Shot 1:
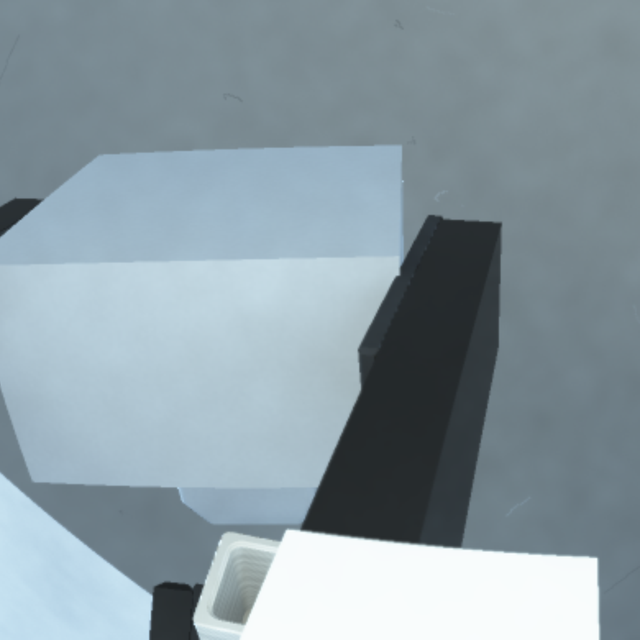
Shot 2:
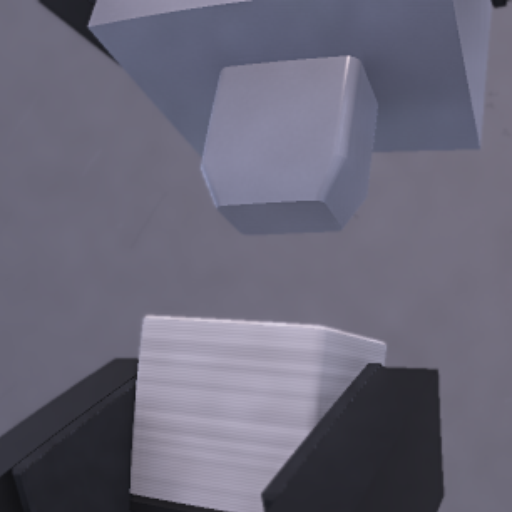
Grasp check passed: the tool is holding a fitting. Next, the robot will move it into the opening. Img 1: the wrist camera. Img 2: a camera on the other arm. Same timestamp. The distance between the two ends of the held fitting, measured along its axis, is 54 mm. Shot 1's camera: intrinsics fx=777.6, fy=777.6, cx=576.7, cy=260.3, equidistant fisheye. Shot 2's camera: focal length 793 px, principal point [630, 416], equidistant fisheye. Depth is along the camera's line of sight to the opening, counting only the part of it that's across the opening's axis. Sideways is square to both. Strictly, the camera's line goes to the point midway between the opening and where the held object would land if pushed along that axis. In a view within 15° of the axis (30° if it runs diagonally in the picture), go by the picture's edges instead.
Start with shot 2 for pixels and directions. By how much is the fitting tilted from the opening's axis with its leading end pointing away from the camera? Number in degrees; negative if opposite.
-10
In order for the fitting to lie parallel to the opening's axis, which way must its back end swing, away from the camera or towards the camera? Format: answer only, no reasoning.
towards
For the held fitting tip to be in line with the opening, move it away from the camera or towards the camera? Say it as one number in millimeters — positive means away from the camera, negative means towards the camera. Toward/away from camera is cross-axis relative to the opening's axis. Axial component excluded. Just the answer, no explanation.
-7.3
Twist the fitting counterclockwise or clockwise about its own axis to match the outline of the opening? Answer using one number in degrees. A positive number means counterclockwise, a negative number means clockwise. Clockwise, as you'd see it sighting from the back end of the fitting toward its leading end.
-9
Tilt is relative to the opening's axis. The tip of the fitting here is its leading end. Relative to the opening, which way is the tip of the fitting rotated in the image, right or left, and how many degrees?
Right, 2 degrees
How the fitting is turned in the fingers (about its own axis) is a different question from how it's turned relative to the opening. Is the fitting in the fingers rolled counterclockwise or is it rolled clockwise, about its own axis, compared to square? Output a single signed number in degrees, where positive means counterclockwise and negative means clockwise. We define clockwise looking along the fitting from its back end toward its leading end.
+12
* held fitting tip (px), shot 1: [259, 500]
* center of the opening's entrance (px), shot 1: [281, 589]
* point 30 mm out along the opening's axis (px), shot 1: [265, 478]
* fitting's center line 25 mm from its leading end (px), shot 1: [235, 375]
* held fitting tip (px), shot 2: [280, 218]
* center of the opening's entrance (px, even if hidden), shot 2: [266, 328]
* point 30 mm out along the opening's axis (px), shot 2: [299, 118]
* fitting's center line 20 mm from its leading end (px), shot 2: [298, 100]
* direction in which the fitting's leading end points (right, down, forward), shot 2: [0.01, 0.99, -0.14]
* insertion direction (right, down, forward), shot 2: [-0.09, 1.00, 0.00]
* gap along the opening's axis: 16.7 mm
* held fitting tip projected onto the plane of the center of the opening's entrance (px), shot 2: [265, 332]
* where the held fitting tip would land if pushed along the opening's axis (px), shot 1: [268, 558]
